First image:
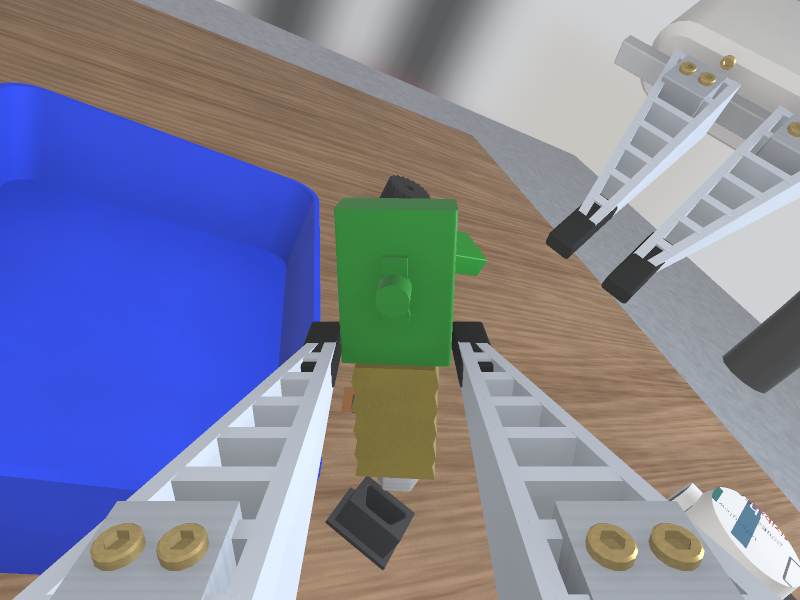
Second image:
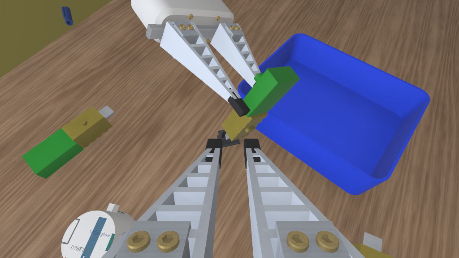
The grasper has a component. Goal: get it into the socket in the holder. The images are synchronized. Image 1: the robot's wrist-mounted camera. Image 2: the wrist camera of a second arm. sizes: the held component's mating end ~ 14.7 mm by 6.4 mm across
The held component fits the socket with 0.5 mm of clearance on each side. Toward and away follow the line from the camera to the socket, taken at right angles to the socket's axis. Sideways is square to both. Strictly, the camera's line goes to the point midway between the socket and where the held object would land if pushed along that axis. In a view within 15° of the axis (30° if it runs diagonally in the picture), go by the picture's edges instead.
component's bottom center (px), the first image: (397, 484)
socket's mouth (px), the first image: (383, 506)
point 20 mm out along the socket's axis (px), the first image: (410, 474)
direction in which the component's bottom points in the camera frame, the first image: [0.00, 0.92, 0.40]
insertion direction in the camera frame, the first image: [-0.44, 0.72, 0.55]
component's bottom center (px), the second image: (229, 136)
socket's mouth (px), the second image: (228, 133)
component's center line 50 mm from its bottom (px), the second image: (254, 108)
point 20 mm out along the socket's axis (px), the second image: (227, 124)
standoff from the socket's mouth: 5.4 mm
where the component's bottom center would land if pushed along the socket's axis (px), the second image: (229, 138)
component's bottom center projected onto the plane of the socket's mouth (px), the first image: (390, 492)
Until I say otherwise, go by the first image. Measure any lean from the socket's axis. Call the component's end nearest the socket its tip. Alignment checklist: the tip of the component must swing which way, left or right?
left
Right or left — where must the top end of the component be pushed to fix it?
It must be pushed to the right.
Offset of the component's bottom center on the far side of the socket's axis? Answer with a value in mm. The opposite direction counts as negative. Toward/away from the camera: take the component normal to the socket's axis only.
6.3
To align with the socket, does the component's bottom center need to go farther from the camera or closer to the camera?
closer
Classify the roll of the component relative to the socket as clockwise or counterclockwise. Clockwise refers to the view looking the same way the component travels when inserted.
counterclockwise
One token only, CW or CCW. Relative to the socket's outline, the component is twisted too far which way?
CCW
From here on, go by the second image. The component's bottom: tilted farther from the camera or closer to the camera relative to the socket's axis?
closer
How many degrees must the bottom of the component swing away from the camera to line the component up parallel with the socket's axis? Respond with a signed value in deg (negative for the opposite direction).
4
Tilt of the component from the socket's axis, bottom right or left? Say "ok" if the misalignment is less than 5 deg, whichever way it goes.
left
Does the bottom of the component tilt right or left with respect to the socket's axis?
left
